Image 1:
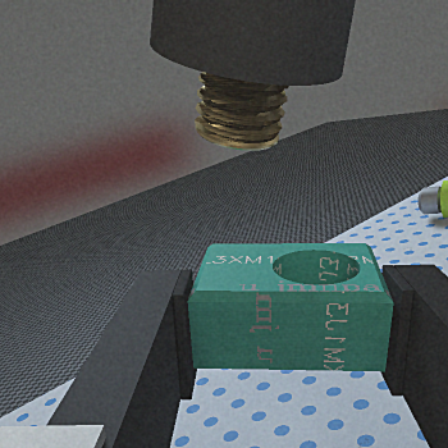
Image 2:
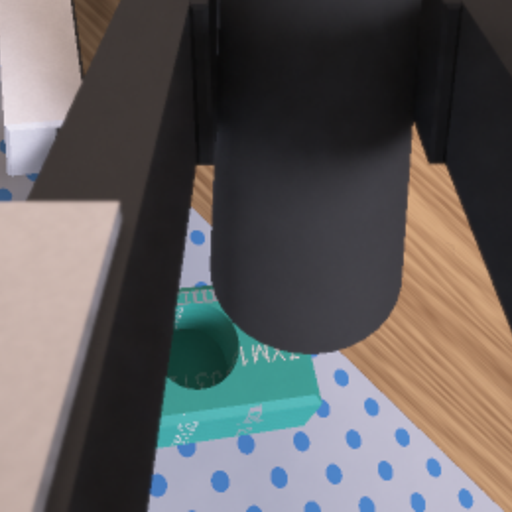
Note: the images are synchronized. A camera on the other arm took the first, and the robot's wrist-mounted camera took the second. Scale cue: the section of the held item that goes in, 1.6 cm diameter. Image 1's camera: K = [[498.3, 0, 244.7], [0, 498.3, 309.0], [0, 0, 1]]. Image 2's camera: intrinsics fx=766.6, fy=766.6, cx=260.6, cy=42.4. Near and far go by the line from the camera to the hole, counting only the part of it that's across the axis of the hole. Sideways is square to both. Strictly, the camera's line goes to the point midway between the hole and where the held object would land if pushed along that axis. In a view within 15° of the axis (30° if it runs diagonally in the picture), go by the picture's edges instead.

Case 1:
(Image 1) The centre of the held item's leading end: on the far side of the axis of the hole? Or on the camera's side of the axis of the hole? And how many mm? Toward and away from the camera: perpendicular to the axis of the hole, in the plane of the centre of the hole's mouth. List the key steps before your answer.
Image 1: tip at x=237, y=134, hole at x=315, y=266
Image 2: tip at x=303, y=306, hole at x=197, y=344
Let g be the gap along the axis, d the offset away from image 1's camera, and s the offset to the right in image 1
s ≈ -14.9 mm
In image 1 it looks 23.6 mm out along the axis: 0.92 g + 0.4 d + 0.03 s = 23.6
In image 2 it looks 12.8 mm out along the axis: 0.38 g - 0.79 d - 0.47 s = 12.8
Solving: g = 24.3 mm, d = 4.3 mm
Final answer: 4.3 mm to the far side
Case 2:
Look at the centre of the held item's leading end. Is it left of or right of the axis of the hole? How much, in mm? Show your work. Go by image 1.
Tip at x=237, y=134, hole at x=315, y=266
Gap along the axis ≈ 24.3 mm
Pushed straight in, it lands at x=241, y=257
Its miss has a component of 74.2 px left
Scale that way ≈ 4.97 px/mm
Offset = 74.2 / 4.97 = 14.9 mm
Final answer: 14.9 mm left
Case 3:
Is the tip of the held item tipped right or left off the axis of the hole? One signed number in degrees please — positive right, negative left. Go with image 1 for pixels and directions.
-11
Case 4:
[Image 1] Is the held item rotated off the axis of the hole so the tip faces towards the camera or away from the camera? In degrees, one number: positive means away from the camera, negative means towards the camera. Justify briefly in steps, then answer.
If it were straight, the held item would be seen about 81° from end-on
It's seen about 70° from end-on
Its back end leans 81 - 70 = 11° towards the camera, so its tip points away from the camera
Final answer: 11
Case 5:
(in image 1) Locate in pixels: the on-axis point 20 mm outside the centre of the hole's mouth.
x=320, y=162
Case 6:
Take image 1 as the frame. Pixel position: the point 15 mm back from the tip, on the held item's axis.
x=249, y=44
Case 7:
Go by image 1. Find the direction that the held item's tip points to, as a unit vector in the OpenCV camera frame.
[-0.14, 0.77, 0.62]
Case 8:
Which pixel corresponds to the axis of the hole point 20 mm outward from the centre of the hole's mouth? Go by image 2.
x=213, y=302
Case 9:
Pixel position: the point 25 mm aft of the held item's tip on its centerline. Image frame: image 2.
x=308, y=220
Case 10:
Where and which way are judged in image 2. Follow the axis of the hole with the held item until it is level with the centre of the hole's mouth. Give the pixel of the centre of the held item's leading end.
x=273, y=356
